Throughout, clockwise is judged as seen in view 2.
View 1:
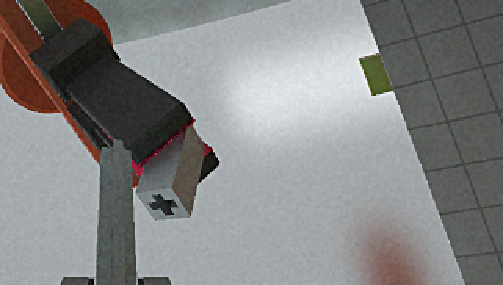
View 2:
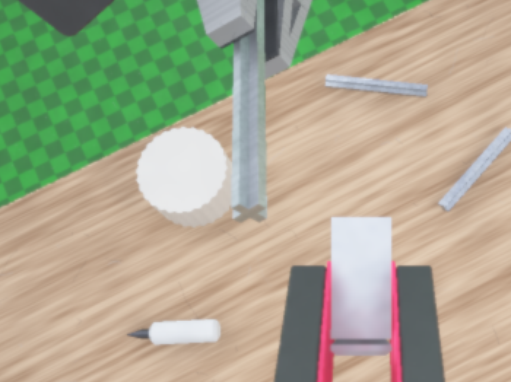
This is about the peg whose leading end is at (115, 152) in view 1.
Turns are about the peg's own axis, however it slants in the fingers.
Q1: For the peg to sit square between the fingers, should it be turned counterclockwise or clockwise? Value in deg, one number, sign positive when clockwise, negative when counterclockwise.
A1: +9
